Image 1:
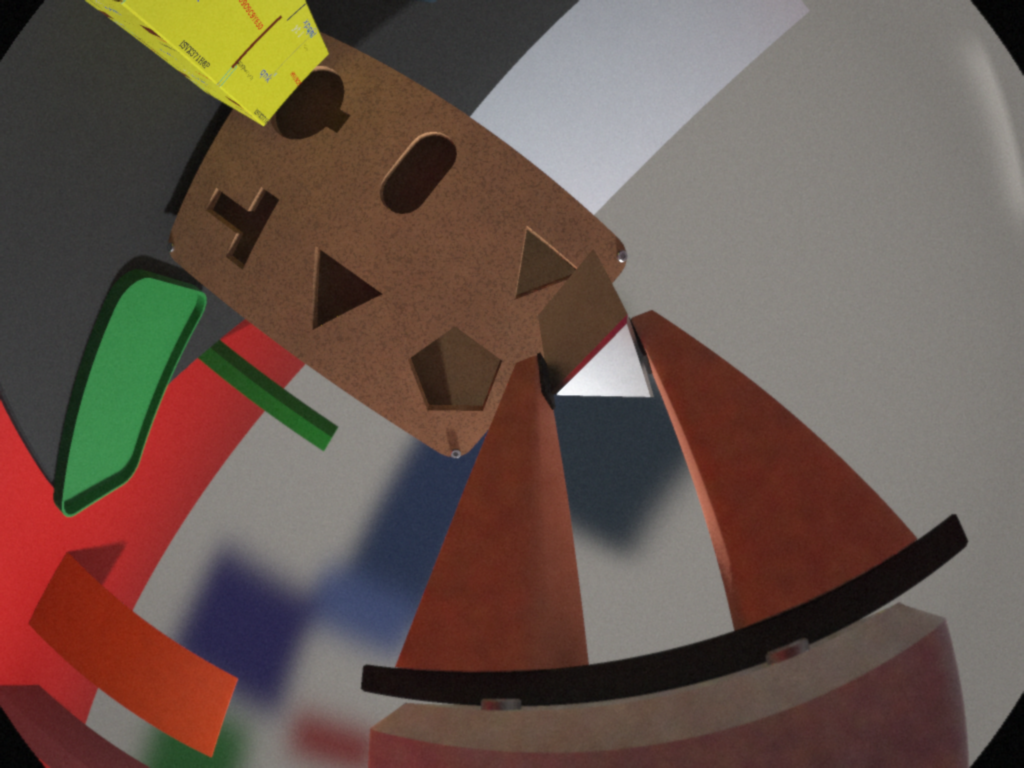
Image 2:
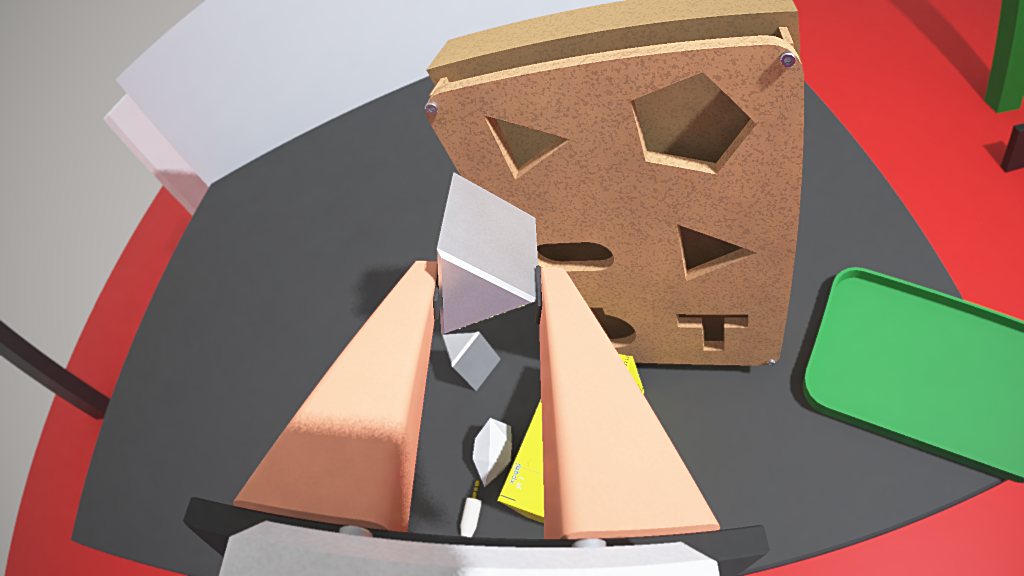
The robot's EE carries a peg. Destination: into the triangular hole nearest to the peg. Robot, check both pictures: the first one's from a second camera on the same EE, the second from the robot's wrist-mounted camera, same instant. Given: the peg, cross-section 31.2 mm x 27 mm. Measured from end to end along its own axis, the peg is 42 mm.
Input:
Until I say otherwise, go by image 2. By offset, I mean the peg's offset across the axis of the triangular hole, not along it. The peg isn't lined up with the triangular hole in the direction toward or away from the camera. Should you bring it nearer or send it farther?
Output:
Farther
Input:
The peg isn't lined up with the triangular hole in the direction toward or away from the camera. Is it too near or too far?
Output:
Too near
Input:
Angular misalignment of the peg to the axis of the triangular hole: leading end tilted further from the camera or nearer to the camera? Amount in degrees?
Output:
further, 19.3 degrees
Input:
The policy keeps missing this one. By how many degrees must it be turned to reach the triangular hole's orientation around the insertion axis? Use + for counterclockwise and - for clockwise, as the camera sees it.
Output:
23.1°
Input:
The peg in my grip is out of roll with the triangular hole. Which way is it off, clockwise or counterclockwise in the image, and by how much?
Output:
Clockwise, by 23.1°.
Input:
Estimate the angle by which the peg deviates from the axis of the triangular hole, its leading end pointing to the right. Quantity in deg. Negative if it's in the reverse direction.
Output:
-8.7
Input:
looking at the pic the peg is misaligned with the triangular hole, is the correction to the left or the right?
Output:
to the right
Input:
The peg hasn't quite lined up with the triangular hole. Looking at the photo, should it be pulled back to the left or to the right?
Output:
It should be pulled back to the right.
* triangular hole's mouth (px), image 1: (541, 266)
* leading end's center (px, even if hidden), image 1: (584, 294)
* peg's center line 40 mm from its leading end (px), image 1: (610, 368)
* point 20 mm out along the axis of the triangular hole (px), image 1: (550, 269)
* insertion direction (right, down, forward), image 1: [-0.09, -0.37, 0.92]
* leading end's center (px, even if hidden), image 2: (481, 213)
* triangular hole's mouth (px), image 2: (522, 145)
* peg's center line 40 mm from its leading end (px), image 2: (472, 293)
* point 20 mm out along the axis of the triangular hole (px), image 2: (510, 178)
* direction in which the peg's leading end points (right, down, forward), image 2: [0.01, -0.66, 0.75]
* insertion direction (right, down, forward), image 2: [0.25, -0.81, 0.53]
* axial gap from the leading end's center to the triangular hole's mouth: 46.8 mm
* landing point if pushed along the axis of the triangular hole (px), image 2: (515, 127)
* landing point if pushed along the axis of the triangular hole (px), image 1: (556, 279)
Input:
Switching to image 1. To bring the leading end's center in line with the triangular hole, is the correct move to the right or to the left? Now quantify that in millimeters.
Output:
left, 7.0 mm
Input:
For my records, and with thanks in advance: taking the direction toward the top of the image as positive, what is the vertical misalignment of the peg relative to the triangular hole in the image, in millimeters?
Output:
-6.2 mm
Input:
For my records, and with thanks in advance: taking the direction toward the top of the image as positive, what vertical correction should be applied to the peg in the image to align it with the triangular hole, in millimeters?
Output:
+6.2 mm
